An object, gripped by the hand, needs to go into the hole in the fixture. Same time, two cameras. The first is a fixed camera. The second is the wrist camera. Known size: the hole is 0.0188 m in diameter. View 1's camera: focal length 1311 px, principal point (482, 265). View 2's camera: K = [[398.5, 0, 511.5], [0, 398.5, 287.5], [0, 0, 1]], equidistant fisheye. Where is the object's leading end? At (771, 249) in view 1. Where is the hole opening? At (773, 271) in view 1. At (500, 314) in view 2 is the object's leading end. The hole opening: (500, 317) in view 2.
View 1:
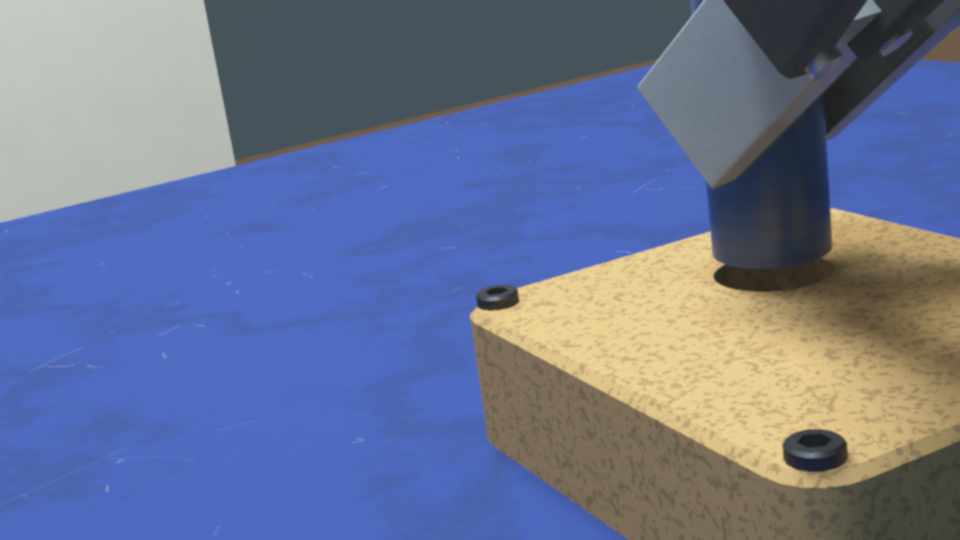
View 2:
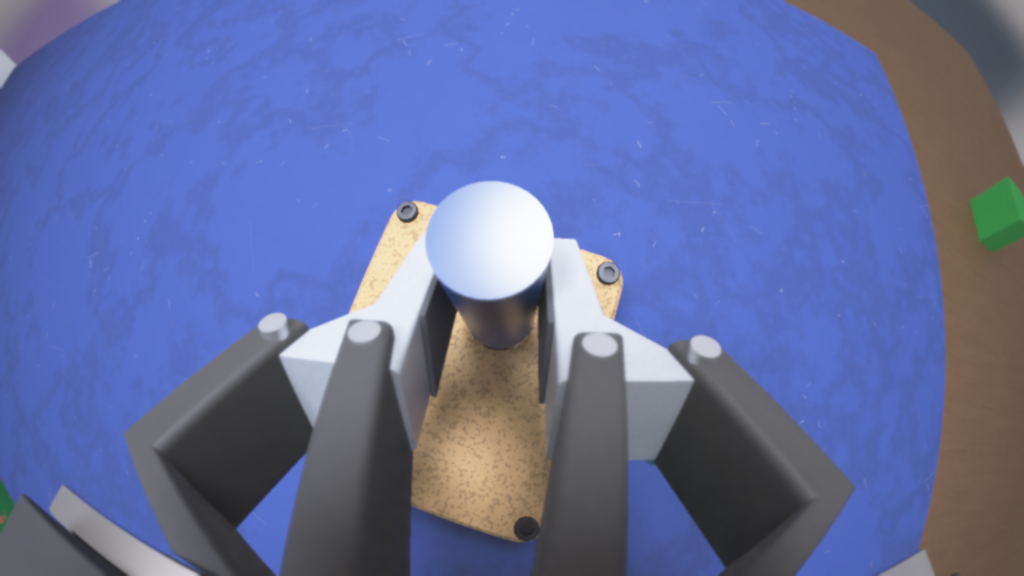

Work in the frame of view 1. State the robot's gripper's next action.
It's lined up and straight, so guide it straight in.
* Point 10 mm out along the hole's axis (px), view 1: (768, 211)
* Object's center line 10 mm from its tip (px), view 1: (767, 188)
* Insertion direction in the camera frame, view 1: [0.13, 0.95, 0.29]
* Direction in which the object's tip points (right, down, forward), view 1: [0.13, 0.95, 0.29]
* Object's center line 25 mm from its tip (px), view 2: (496, 288)
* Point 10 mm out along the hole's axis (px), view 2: (499, 309)
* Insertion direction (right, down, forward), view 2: [0.00, 0.28, 0.96]
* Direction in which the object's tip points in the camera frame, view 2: [0.00, 0.28, 0.96]
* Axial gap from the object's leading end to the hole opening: 3.7 mm
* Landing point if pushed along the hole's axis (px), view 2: (500, 317)
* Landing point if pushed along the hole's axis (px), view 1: (773, 271)
